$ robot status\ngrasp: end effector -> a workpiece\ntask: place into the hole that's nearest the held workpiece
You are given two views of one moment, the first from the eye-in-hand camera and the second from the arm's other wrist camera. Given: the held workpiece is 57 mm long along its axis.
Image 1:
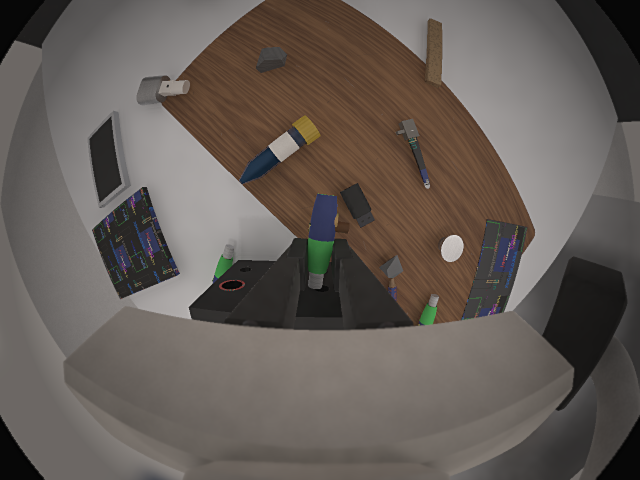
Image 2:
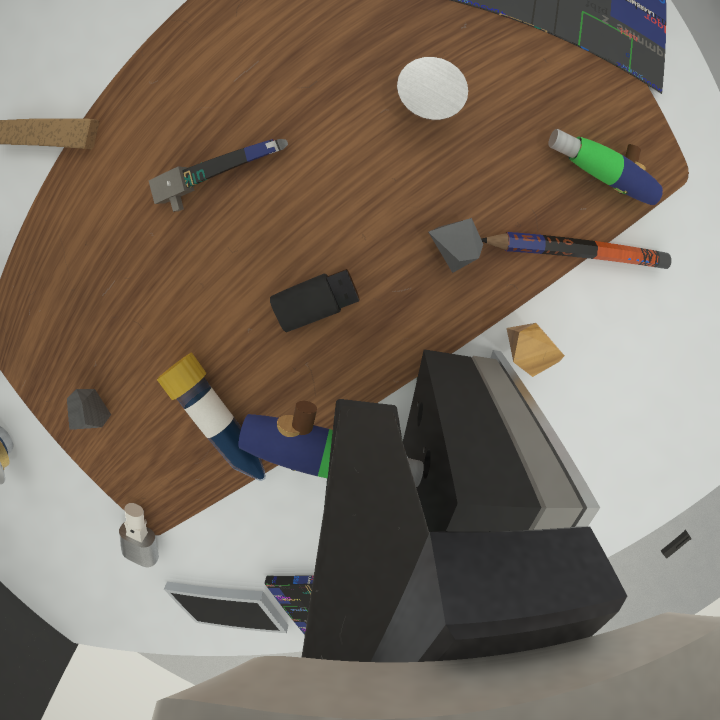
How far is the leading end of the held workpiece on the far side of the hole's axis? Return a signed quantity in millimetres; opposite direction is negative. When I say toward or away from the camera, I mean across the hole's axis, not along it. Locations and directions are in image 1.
0.0
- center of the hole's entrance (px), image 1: [322, 288]
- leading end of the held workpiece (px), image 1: [314, 286]
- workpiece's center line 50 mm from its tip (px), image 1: [325, 206]
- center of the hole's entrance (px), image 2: [426, 464]
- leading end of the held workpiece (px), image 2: [419, 474]
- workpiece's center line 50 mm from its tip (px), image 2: [264, 437]
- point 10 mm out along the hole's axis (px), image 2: [395, 460]
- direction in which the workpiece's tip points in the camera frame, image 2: [0.97, 0.25, 0.05]
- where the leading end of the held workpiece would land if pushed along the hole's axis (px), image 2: [423, 474]
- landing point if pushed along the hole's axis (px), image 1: [314, 288]
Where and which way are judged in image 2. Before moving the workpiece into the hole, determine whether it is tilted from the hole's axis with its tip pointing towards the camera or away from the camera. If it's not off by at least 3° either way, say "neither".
away
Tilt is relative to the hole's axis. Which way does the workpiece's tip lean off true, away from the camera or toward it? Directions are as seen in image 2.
Away
